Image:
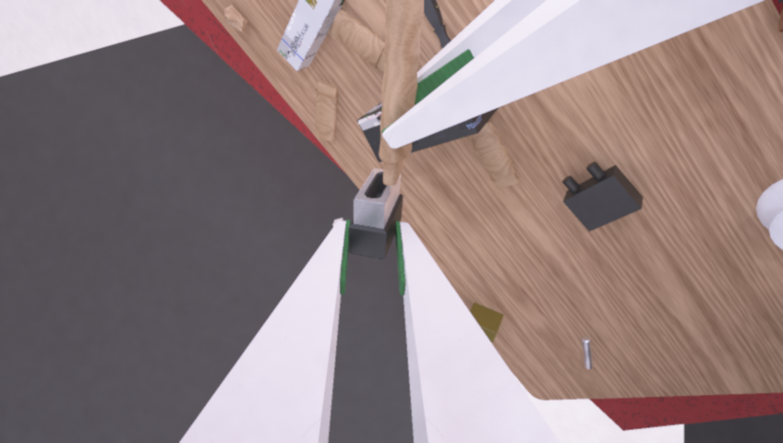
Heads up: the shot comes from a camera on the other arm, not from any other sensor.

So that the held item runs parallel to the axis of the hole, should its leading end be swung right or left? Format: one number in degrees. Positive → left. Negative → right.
0

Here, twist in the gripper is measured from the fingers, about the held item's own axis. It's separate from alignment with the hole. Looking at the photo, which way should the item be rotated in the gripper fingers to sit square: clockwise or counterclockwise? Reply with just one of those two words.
counterclockwise

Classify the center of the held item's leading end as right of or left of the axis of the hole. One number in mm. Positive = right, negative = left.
+5.5

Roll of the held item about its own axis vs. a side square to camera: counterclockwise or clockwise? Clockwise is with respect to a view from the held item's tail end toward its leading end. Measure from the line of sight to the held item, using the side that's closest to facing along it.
clockwise

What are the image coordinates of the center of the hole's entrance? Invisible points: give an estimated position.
[379, 184]

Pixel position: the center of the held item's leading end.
[394, 173]

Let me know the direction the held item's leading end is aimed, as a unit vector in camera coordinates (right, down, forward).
[-0.05, 0.85, 0.52]

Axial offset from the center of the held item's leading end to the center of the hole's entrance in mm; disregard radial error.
5.3 mm

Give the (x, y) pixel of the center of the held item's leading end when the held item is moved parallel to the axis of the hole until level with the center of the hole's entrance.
[393, 186]
